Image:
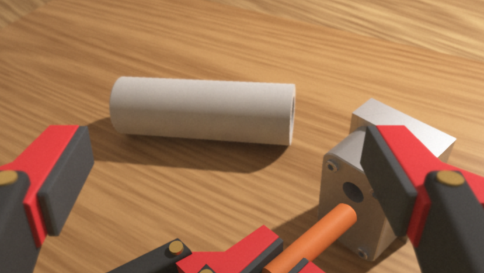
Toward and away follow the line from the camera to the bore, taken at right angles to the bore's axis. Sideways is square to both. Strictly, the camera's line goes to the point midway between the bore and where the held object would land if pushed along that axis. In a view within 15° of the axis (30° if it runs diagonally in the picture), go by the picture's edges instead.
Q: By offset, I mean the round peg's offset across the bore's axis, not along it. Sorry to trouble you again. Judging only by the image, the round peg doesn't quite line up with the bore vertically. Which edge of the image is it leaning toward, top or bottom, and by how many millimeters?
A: Bottom, 4.2 mm
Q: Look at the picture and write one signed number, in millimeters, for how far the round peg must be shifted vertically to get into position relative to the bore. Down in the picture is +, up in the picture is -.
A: -4.2 mm
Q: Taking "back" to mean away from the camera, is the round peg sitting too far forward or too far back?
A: too far forward
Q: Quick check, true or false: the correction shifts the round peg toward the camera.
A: False
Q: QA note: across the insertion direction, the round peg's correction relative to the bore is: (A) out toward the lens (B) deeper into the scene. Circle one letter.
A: B
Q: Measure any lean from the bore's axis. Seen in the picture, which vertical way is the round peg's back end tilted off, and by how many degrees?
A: Up, 2°
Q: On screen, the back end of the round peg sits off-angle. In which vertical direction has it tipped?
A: Up
